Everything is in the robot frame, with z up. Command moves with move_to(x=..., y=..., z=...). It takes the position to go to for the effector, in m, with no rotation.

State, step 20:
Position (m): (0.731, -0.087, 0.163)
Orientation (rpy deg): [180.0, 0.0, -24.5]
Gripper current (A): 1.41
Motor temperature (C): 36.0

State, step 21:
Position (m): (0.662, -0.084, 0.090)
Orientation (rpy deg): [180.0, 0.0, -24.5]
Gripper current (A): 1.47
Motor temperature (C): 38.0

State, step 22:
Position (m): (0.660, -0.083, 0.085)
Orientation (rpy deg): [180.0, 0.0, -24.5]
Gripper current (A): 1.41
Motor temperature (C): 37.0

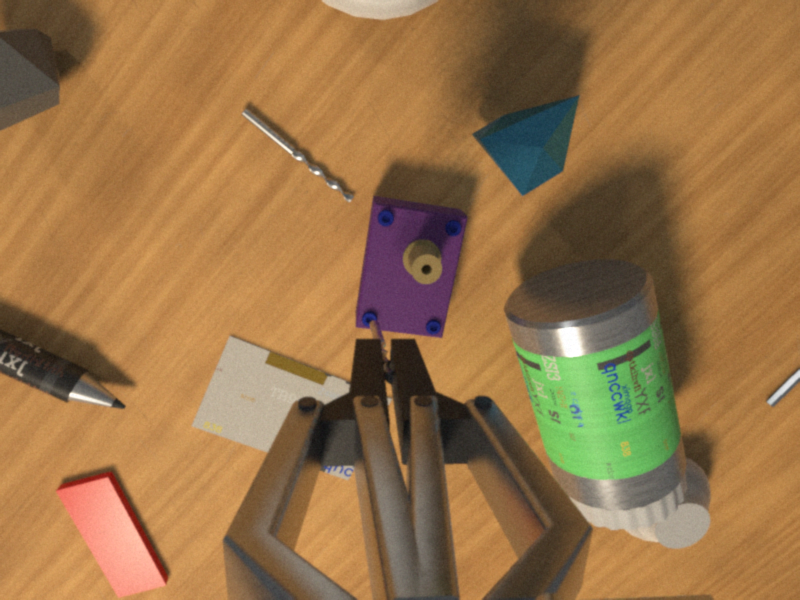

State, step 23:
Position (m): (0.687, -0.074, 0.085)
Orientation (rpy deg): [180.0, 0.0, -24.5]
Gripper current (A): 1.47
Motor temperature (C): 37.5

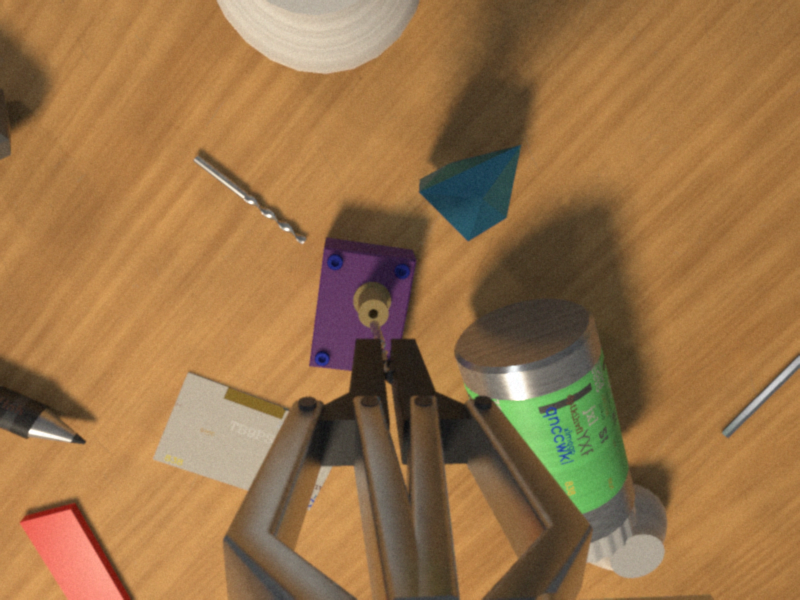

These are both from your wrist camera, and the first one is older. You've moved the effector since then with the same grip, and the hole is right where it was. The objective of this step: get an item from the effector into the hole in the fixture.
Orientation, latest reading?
[180.0, 0.0, -24.5]
